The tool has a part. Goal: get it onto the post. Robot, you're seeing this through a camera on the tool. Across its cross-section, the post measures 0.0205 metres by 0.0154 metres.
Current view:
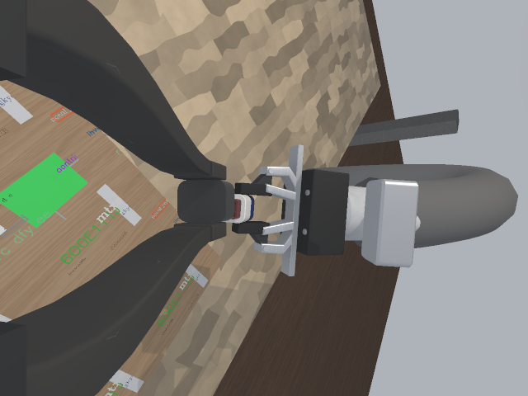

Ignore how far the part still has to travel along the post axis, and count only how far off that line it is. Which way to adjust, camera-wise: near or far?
Far.
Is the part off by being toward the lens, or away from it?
Toward the lens, 14.7 mm.
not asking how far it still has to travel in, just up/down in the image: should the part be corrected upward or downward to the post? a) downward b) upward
a
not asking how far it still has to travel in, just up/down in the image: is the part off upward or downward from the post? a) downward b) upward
b
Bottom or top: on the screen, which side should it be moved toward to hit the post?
bottom
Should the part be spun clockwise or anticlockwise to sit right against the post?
clockwise
